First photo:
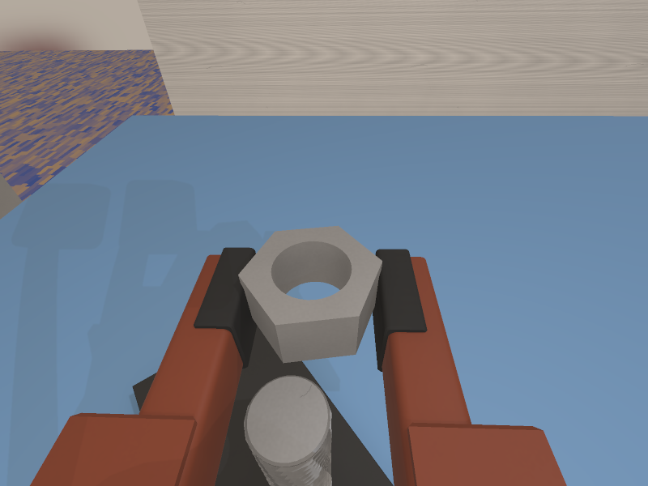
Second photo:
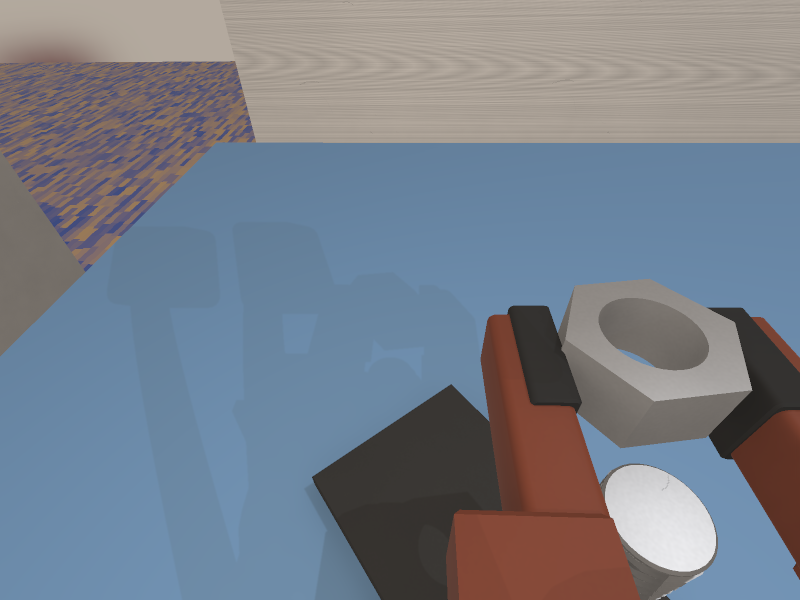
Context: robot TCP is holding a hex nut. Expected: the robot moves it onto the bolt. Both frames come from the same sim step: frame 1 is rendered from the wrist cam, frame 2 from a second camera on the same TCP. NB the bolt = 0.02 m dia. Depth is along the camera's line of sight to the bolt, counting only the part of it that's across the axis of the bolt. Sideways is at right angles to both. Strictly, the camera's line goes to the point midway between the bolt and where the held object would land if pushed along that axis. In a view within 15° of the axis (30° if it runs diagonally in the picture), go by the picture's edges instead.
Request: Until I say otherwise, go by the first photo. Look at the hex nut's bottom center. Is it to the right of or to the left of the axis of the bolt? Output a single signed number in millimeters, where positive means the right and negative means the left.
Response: 9.9

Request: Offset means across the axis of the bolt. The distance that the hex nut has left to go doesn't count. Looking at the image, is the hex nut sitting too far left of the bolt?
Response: No

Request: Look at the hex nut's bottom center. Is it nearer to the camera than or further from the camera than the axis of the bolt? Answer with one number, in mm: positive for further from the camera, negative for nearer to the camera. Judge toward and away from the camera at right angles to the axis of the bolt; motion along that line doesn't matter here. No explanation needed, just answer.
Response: 27.9

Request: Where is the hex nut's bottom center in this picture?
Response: (314, 308)

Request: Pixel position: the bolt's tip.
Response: (287, 415)

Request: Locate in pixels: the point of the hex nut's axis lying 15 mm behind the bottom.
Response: (311, 273)

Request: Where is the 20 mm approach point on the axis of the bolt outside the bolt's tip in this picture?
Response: (277, 374)

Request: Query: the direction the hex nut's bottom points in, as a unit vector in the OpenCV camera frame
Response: [0.02, 0.74, 0.67]

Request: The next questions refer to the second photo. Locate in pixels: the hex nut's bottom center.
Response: (622, 380)

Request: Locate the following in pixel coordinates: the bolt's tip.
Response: (658, 513)

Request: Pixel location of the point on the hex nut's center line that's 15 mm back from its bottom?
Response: (647, 337)

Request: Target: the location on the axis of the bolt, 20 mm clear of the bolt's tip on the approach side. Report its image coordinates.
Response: (715, 462)

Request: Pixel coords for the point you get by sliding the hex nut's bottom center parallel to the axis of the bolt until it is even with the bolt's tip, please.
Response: (621, 381)

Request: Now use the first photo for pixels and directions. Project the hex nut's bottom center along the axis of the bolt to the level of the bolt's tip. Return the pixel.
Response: (314, 308)
